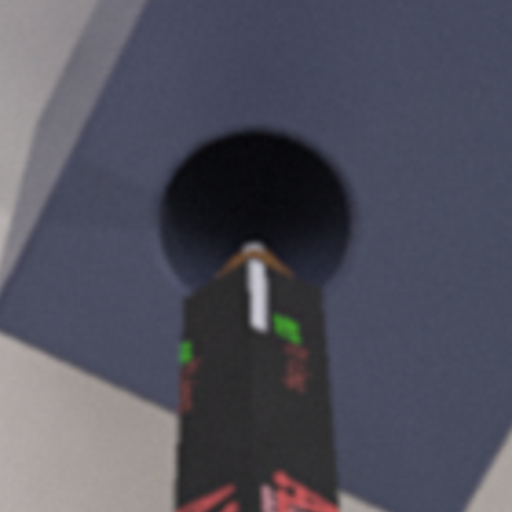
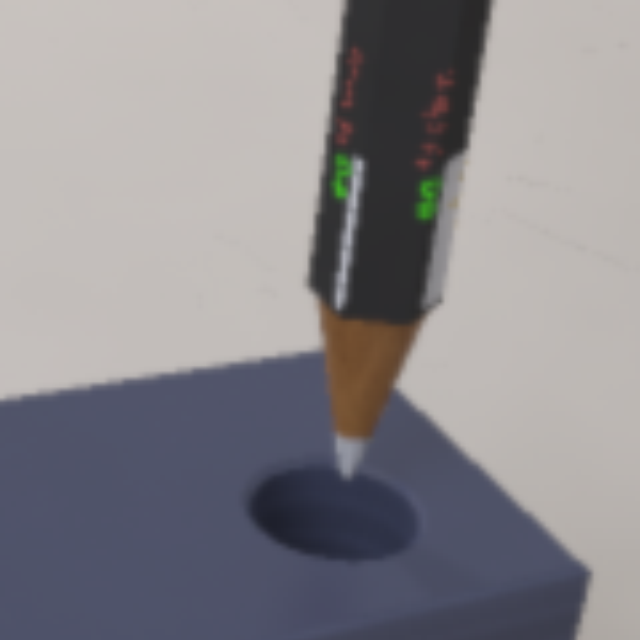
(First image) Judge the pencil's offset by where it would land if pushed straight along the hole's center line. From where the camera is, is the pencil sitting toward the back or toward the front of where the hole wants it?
back
